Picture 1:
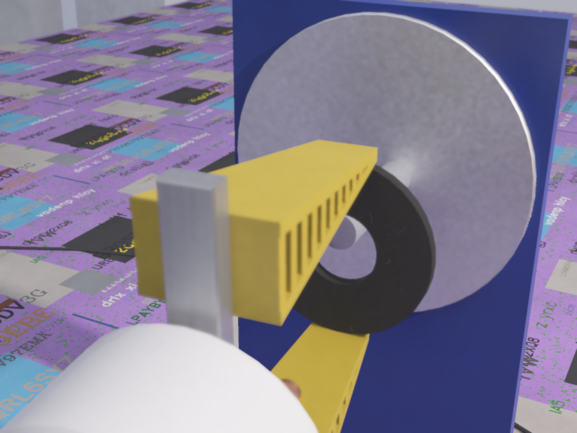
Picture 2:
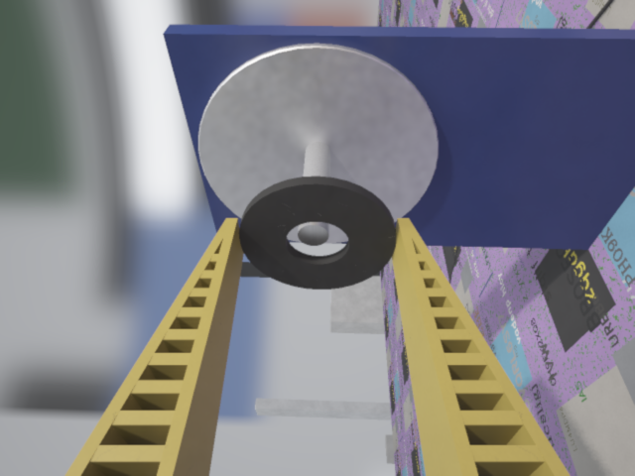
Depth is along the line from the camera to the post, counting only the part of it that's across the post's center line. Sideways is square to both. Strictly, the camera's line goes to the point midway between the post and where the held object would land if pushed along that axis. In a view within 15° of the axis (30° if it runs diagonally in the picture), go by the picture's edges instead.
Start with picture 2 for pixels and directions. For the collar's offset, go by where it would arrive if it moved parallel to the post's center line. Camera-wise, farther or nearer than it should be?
Nearer
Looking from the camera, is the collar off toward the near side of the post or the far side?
Near side
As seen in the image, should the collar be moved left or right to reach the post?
Left
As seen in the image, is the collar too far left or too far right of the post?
Too far right
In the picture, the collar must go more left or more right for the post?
More left
